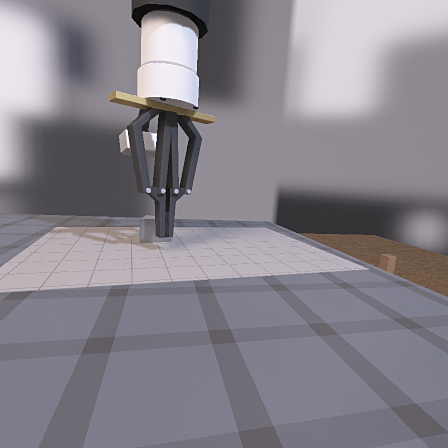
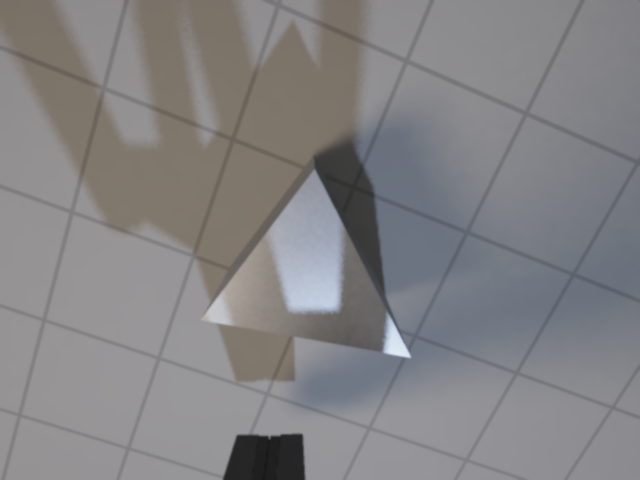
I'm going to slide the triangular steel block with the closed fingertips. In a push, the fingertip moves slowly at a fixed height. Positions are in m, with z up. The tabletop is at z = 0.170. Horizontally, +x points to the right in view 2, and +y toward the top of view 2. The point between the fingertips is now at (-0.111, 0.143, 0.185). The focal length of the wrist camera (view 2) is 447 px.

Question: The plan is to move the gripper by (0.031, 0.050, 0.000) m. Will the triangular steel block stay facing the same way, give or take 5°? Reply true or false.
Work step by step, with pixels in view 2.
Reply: The push goes from (270, 453) to (423, 235).
In view 2, it goes mostly up.
The center of mass is at (310, 260).
The push's line passes right of the center of mass.
Pushing up, right of the center of mass, turns it counterclockwise.
Answer: false

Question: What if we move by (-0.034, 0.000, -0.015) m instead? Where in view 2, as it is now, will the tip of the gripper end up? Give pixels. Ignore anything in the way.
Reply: (143, 412)
